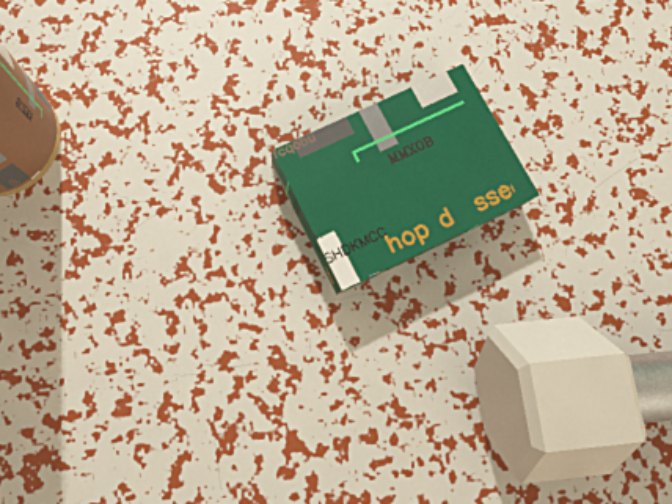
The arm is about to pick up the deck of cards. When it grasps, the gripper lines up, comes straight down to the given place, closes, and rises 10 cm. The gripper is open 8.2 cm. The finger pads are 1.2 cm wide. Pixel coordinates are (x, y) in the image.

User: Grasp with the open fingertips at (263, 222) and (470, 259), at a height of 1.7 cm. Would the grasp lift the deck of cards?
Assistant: No.
